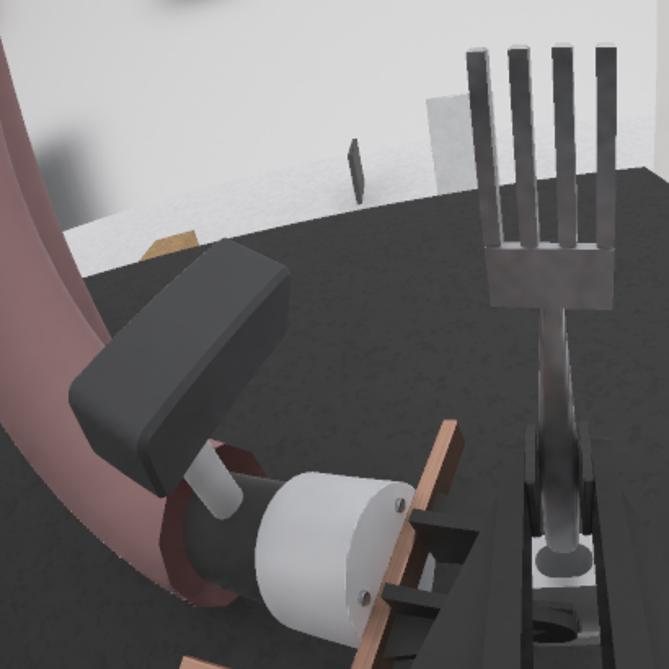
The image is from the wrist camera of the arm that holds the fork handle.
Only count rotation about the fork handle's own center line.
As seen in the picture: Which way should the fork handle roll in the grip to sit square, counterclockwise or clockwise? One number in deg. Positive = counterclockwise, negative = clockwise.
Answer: 7
